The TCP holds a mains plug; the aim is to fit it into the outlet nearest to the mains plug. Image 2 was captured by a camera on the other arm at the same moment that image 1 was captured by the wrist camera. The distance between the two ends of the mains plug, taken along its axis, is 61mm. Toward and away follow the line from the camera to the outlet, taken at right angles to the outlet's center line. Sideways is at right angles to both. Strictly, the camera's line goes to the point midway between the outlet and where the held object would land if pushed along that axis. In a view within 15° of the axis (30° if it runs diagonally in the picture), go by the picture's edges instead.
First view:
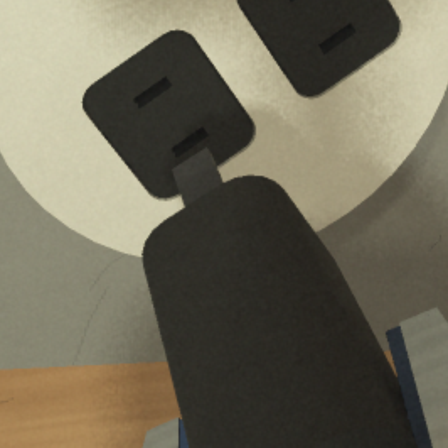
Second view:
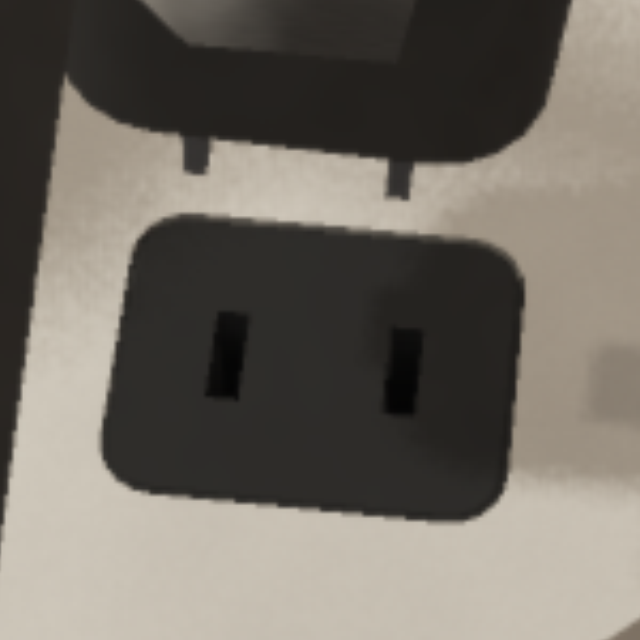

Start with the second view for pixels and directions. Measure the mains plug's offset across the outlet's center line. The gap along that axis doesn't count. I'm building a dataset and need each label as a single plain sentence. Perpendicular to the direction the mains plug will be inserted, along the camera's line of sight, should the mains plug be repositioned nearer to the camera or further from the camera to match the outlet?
It should be repositioned nearer to the camera.
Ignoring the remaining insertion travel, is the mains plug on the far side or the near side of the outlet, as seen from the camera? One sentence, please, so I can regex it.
It is on the far side.
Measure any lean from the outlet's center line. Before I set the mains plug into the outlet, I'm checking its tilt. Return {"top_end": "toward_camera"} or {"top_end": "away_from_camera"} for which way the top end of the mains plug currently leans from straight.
{"top_end": "toward_camera"}
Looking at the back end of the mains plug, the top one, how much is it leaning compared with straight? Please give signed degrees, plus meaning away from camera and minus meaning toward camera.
-4°
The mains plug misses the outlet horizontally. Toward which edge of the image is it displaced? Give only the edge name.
left
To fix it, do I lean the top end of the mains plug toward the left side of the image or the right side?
Left side
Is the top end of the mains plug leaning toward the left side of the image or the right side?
Right side
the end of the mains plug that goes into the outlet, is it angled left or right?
left
